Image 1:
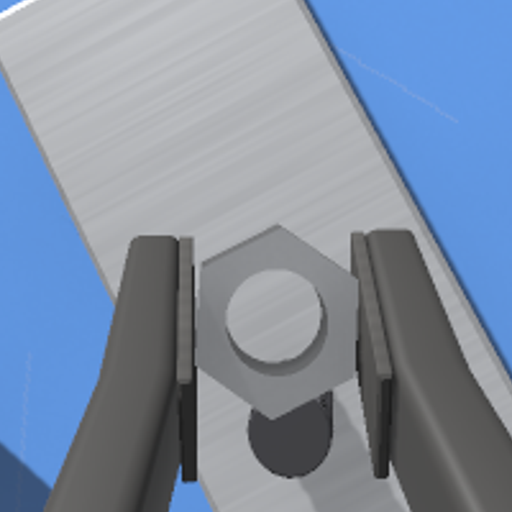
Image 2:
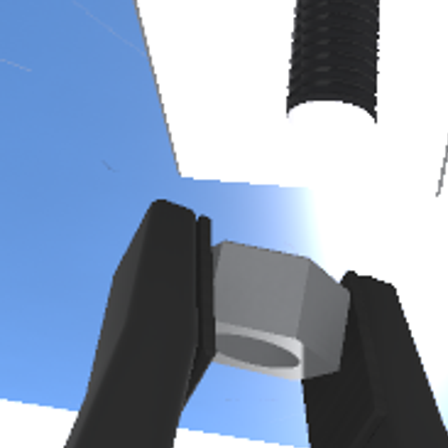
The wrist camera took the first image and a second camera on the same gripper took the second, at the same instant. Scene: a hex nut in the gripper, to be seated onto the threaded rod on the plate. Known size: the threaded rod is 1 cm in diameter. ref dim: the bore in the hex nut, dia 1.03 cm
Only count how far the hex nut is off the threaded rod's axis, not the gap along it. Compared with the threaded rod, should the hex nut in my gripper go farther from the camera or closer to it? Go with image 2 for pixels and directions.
It should go closer to the camera.

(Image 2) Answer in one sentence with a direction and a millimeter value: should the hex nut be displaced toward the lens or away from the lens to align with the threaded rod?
It should be displaced 14.4 mm toward the lens.
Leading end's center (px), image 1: (273, 312)
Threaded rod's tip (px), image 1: (289, 433)
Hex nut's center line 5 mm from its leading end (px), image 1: (275, 318)
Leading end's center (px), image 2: (267, 273)
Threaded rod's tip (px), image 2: (330, 120)
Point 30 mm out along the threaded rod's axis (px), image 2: (310, 423)
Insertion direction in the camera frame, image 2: [0.13, -0.82, 0.56]
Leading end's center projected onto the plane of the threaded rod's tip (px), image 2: (277, 170)
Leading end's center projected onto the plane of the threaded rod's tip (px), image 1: (278, 295)
